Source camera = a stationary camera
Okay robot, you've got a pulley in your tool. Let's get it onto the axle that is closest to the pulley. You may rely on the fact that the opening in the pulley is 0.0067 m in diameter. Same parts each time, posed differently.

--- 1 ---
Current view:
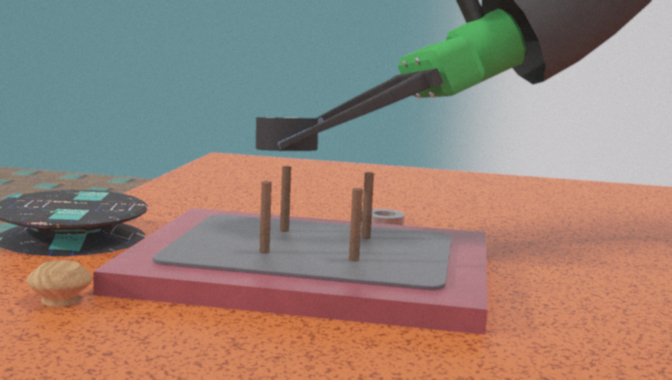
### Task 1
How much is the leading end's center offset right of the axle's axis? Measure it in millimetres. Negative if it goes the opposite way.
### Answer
-0.4
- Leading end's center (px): [286, 149]

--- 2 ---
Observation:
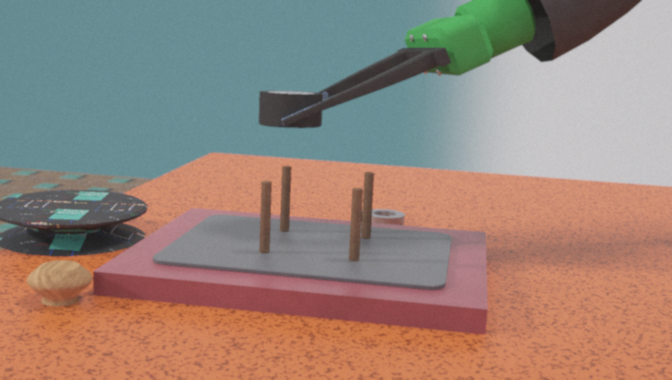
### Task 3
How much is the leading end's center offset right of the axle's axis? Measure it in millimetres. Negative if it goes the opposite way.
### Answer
1.4
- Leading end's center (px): [290, 125]

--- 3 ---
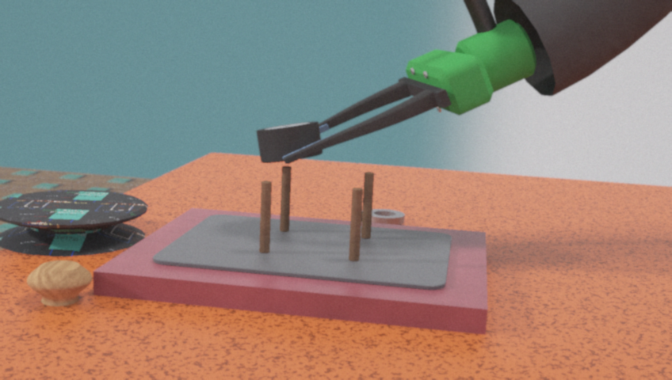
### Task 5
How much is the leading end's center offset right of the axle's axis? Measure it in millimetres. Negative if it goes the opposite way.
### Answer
3.4
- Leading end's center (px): [292, 158]
